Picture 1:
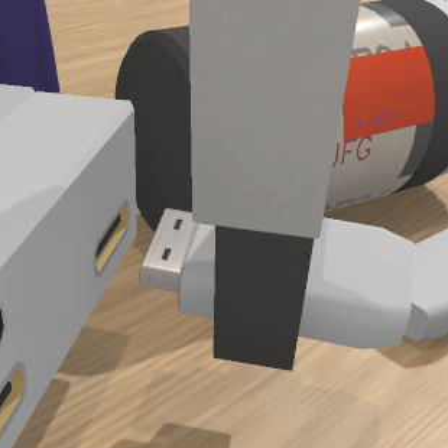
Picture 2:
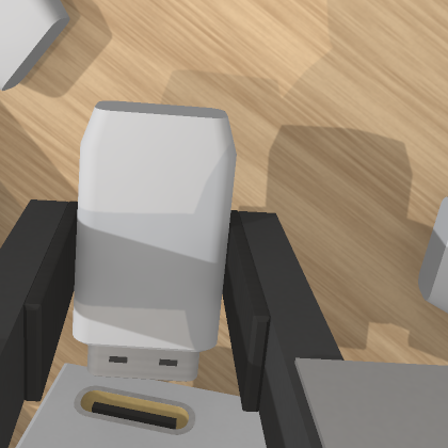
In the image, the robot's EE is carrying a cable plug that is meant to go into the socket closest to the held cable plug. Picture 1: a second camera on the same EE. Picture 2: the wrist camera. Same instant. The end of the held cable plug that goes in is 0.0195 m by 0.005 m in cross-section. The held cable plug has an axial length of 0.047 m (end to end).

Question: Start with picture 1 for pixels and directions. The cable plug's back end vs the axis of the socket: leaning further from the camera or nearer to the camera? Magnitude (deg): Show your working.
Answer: If it were straight, the cable plug would be seen about 77° from end-on
It's seen about 78° from end-on
Its back end leans 78 - 77 = 1° further from the camera, so its tip points nearer to the camera
So: 1° further

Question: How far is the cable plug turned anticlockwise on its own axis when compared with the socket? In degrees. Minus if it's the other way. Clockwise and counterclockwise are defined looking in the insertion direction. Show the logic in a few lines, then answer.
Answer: Across its tip, its midline runs from (153, 235) to (153, 255)
Matched to the socket, that would run from (154, 233) to (152, 256)
So it's rolled about 12° anticlockwise
So: 12

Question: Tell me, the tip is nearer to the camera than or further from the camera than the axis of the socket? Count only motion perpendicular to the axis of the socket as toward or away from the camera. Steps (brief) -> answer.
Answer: Picture 1: tip at (153, 245), socket at (112, 236)
Picture 2: tip at (142, 370), socket at (134, 409)
Let g be the gap along the axis, d the offset away from picture 1's camera, and s the offset downward in picture 1
s ≈ 0.6 mm
In picture 1 it looks 7.8 mm out along the axis: 0.96 g + 0.29 d = 7.8
In picture 2 it looks 1.1 mm across the axis (right is positive): -0.72 d + 0.69 s = 1.1
Solving: g = 8.4 mm, d = -1.0 mm
So: Nearer

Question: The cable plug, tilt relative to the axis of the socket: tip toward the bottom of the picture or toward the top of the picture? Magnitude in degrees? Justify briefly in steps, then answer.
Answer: Tip at (153, 245)
30 mm back along its center line: (310, 275)
If it were straight, that would be at (312, 267)
The difference has a component of 7.5 px toward the bottom of the picture
At about 5.52 px/mm, that's 7.5 / 5.52 = 1.4 mm
Its back end leans asin(1.4 / 30) = 3° that way, so its tip points toward the top of the picture
So: 3° up
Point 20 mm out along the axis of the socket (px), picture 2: (139, 312)
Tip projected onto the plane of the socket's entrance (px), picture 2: (140, 410)
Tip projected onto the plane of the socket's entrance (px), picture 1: (111, 239)
